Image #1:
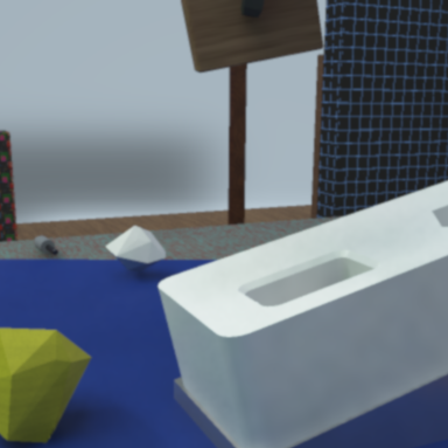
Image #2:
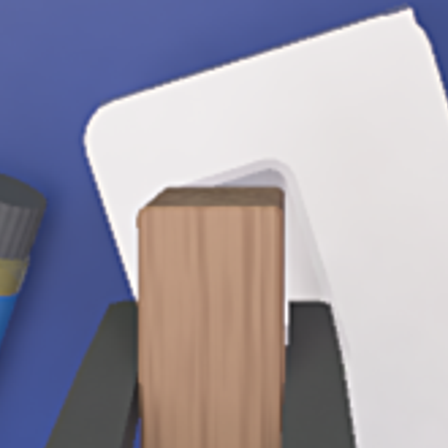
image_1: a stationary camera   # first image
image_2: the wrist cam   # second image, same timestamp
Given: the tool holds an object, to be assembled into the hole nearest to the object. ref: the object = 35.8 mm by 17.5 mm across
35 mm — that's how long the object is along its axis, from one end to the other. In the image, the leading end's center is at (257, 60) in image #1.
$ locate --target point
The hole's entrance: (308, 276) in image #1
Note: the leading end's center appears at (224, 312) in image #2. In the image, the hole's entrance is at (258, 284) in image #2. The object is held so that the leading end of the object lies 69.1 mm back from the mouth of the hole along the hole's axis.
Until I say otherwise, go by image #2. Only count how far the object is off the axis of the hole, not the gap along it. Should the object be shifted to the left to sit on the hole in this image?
No
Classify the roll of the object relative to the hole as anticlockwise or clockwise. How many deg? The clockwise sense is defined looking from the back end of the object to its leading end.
clockwise, 17°
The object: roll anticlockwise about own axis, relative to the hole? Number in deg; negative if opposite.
-17
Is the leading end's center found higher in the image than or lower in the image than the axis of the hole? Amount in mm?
higher, 4.1 mm
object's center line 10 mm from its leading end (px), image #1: (251, 24)
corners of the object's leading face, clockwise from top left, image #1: (196, 71), (309, 49), (322, 48), (200, 72)
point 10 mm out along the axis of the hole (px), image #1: (303, 247)
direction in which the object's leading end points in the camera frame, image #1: [0.18, 0.93, 0.33]
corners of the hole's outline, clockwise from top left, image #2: (169, 199), (280, 164), (345, 367), (236, 401)
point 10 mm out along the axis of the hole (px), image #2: (255, 290)
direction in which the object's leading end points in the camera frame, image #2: [-0.02, -0.14, 0.99]
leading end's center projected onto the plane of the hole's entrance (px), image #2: (249, 262)
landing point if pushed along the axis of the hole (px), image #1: (297, 280)
